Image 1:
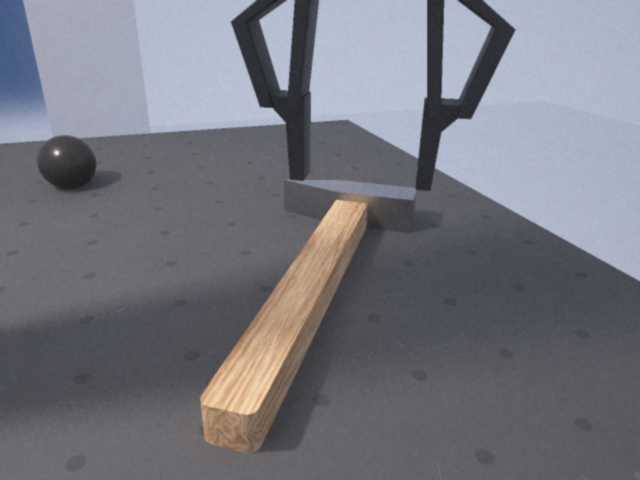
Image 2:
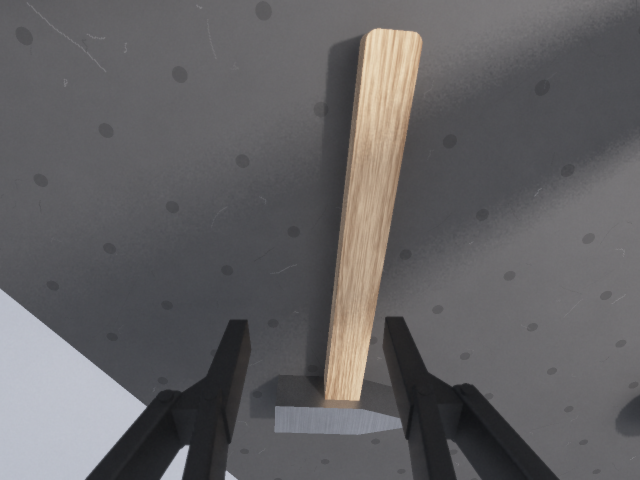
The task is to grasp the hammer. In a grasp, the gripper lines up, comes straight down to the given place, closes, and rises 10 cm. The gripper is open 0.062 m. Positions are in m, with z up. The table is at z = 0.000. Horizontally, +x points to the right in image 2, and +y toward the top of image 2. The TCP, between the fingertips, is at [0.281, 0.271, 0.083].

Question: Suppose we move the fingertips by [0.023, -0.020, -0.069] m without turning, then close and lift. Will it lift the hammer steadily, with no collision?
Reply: No.

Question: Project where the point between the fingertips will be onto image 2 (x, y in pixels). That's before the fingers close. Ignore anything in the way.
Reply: [350, 286]

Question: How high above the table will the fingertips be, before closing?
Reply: 0.014 m
